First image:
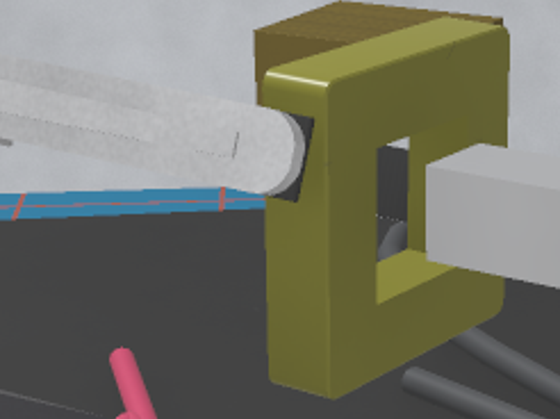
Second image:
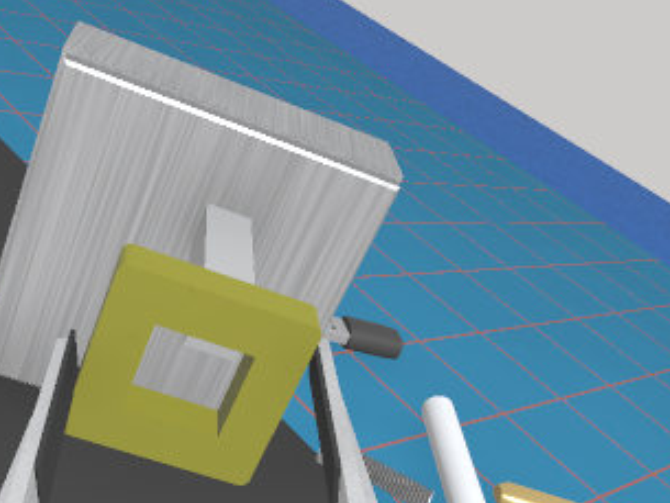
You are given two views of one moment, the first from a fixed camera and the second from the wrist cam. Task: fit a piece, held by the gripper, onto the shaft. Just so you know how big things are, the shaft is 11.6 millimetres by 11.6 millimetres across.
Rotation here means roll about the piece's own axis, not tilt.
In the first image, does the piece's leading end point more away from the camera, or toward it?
Toward
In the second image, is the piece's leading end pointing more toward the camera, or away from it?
Away
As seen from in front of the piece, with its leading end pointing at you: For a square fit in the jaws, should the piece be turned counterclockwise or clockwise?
Clockwise
